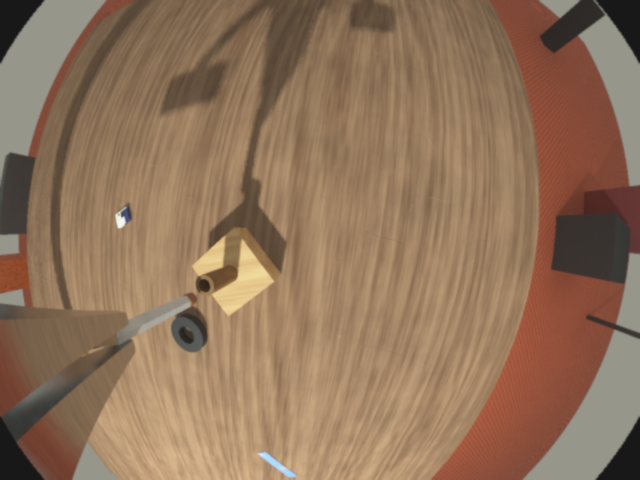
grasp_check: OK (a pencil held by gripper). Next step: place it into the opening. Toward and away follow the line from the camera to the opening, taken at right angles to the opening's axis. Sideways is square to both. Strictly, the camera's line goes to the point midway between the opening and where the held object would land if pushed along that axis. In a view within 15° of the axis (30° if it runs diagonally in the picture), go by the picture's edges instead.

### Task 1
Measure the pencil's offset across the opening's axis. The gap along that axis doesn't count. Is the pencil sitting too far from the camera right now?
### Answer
Yes

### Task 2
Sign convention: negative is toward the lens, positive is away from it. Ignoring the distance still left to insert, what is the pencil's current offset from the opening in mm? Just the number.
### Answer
11.2

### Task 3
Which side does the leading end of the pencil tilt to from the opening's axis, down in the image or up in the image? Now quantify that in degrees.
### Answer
Down, 1°

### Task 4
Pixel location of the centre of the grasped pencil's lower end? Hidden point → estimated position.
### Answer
(192, 298)

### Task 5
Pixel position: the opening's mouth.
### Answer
(204, 285)

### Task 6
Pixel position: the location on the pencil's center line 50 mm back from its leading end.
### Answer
(144, 321)

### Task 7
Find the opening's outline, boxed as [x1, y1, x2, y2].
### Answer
[198, 278, 210, 292]

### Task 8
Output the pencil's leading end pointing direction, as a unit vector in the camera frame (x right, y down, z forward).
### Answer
[0.03, -0.03, 1.00]

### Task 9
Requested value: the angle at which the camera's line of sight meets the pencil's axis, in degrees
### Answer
38°

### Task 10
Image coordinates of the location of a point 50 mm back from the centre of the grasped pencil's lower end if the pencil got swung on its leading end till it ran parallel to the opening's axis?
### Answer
(145, 323)

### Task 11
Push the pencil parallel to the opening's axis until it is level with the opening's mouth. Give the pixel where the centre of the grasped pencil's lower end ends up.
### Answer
(196, 296)
